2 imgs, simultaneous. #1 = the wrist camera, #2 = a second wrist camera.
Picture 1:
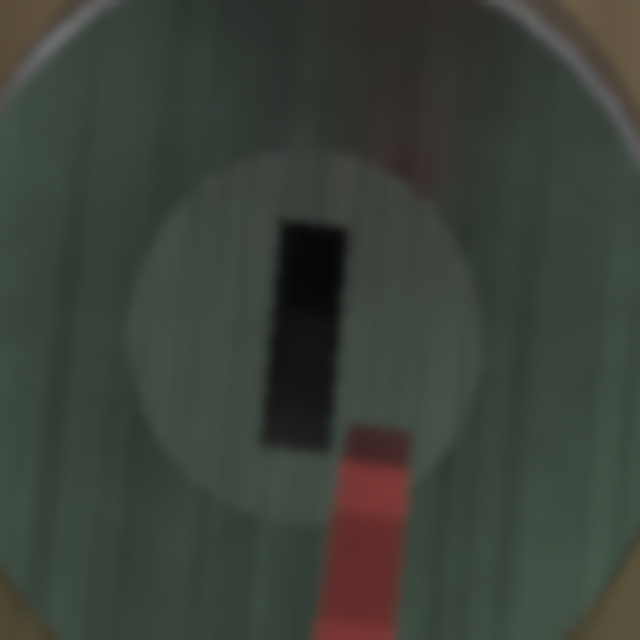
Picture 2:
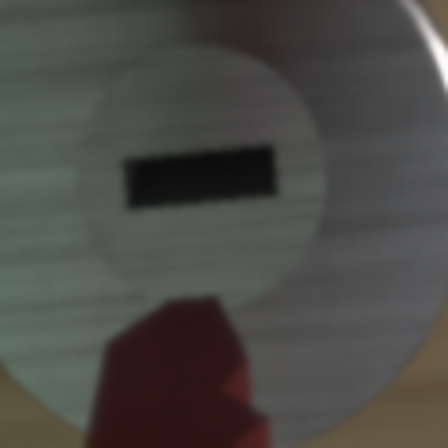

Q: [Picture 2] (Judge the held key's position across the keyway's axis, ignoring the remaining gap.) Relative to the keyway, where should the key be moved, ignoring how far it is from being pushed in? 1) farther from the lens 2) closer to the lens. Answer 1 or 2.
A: 2

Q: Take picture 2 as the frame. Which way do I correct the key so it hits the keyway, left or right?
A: left

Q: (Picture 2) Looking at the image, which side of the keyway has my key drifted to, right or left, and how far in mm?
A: Right, 1 mm

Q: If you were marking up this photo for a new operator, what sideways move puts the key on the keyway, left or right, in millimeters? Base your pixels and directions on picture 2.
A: Left, 1 mm
